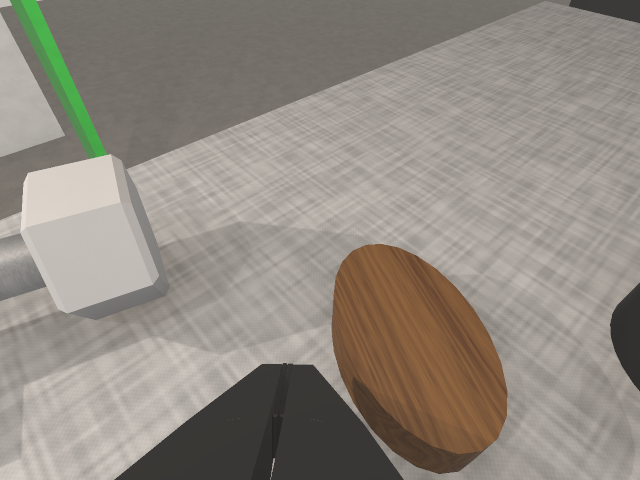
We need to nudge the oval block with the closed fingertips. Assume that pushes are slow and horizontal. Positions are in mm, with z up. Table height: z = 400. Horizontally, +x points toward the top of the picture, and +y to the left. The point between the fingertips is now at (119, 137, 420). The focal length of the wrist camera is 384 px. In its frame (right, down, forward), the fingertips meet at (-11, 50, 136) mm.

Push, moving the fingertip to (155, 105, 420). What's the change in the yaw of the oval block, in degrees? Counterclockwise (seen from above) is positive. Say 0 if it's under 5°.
-20

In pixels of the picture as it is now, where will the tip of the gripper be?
(368, 297)

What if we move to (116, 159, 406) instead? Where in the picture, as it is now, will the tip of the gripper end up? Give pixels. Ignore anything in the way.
(229, 405)

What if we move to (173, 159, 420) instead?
(244, 263)
